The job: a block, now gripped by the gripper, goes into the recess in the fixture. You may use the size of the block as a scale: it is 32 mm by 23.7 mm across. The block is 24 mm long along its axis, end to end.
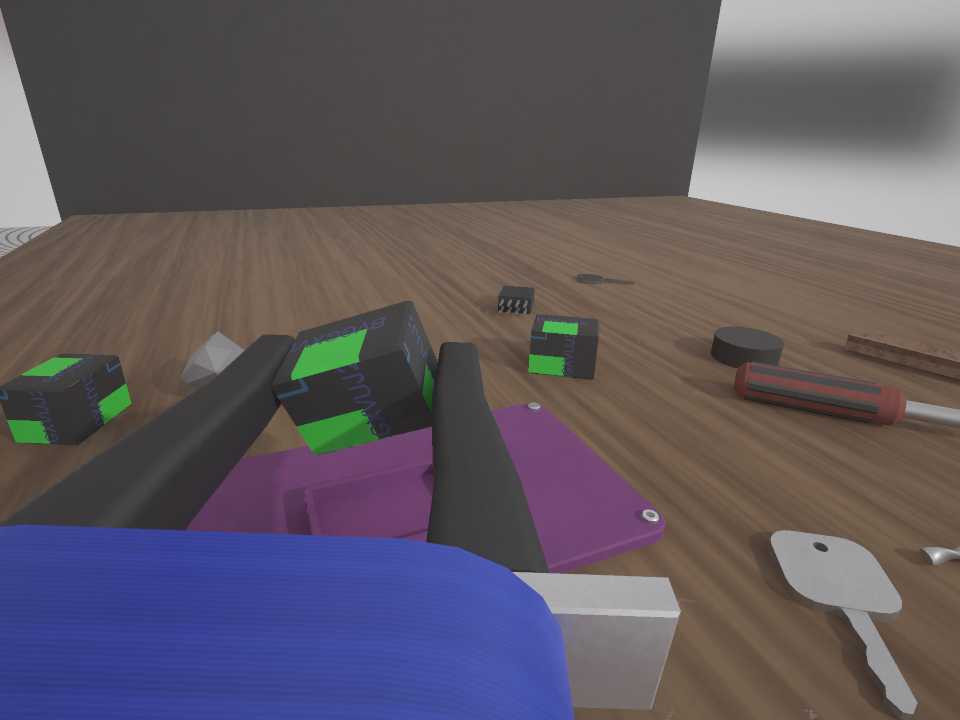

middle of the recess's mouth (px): x=385, y=505
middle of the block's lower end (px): x=382, y=412
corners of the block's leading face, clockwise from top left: x=339, y=401, x=438, y=375, x=434, y=426, x=321, y=454
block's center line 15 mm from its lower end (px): x=359, y=367
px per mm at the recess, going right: 3.5
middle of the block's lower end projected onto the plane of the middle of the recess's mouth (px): x=388, y=513

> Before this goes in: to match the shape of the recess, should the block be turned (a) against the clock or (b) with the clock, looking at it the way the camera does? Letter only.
a

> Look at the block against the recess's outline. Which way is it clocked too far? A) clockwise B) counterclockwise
A

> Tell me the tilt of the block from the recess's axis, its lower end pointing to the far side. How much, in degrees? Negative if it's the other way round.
5

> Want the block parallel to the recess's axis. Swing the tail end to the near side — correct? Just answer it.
no

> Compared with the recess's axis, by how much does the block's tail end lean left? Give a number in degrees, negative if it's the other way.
20

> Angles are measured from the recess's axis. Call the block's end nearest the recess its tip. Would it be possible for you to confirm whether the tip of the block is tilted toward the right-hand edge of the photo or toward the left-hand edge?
It is tilted toward the right-hand edge.

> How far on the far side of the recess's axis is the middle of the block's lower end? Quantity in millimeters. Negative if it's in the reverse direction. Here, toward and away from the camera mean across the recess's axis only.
-4
